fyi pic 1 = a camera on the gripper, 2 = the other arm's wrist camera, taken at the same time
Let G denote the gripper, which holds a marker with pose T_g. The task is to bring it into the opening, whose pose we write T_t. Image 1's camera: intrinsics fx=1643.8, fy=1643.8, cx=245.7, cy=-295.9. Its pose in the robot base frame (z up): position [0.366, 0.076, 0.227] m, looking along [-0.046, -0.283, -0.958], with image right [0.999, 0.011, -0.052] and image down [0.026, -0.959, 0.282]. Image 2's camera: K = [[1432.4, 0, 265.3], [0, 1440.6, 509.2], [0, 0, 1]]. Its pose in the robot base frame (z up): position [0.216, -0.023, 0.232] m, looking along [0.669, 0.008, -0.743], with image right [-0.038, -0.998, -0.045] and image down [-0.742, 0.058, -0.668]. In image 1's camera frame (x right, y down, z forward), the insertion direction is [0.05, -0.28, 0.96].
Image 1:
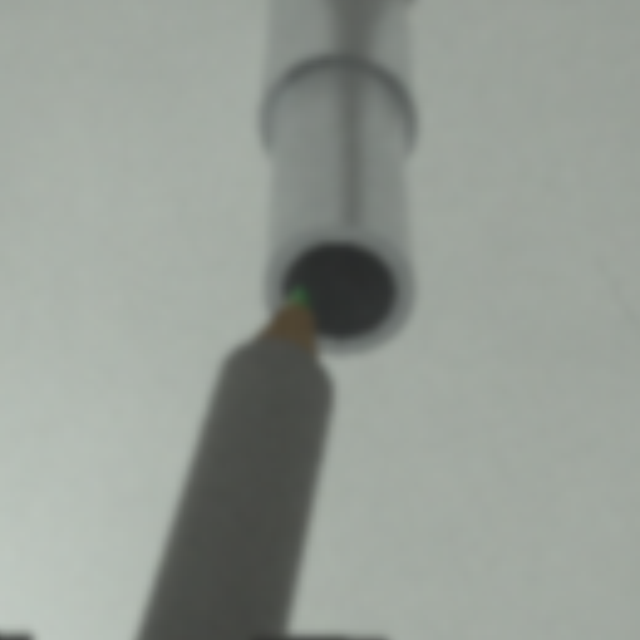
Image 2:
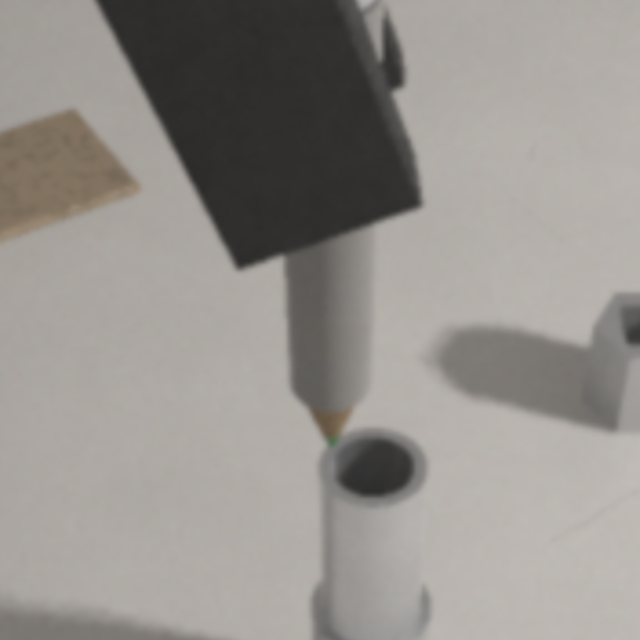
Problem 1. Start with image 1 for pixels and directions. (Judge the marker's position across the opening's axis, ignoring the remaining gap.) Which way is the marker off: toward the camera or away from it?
Toward the camera, 6.7 mm.
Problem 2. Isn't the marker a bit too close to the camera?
Yes
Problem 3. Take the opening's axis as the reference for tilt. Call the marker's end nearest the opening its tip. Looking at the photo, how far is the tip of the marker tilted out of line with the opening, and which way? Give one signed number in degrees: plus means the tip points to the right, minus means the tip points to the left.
8°
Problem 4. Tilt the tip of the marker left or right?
Left
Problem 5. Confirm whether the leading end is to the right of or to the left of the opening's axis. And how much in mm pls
Left, 4.2 mm
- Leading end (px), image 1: (300,293)
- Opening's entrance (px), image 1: (339,291)
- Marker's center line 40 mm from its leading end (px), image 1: (224,592)
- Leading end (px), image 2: (331,444)
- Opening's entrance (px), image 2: (373,466)
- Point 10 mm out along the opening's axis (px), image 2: (373,420)
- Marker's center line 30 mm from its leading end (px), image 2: (330,307)
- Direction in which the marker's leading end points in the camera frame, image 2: [0.04, 0.56, 0.83]
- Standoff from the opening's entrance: 9.8 mm
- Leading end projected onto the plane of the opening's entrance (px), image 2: (332,489)
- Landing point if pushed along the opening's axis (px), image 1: (302,237)
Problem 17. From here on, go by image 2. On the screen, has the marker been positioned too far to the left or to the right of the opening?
It has been positioned too far to the left.
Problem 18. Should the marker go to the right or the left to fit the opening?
It should go to the right.
